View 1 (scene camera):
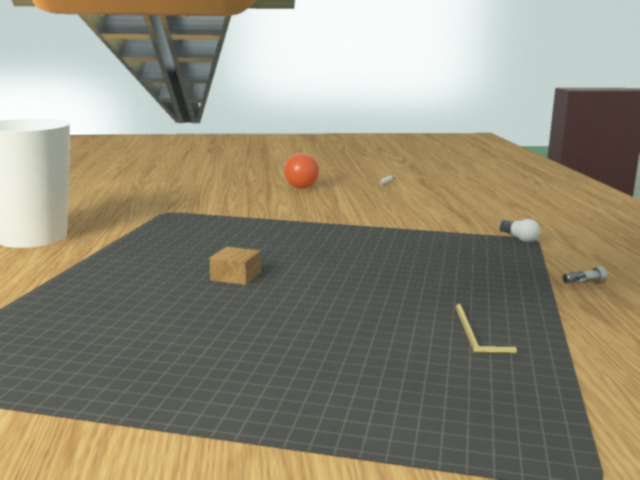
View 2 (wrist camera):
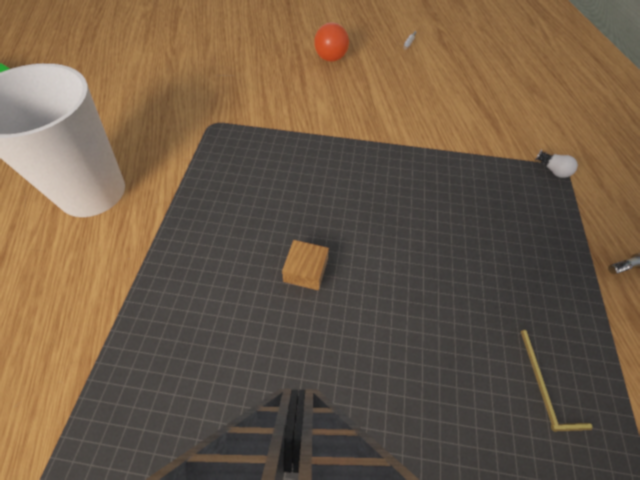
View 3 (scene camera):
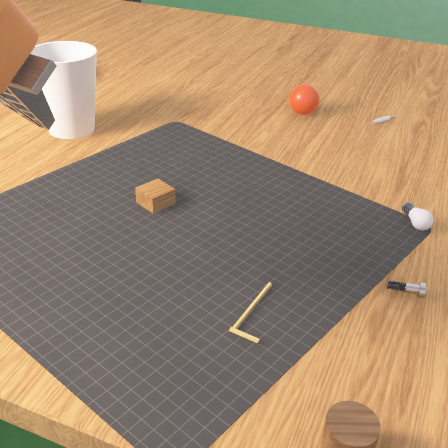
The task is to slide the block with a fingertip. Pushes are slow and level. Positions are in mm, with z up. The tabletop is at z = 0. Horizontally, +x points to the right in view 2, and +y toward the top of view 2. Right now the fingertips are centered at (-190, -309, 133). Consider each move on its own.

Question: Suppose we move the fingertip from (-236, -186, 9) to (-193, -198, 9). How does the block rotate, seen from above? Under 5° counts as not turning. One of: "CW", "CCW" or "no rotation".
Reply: CCW

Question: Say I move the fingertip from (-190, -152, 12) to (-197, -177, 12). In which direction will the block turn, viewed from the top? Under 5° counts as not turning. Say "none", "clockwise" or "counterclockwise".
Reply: counterclockwise

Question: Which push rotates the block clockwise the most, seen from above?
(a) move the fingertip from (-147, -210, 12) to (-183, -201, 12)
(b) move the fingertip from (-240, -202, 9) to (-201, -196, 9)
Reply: (a)
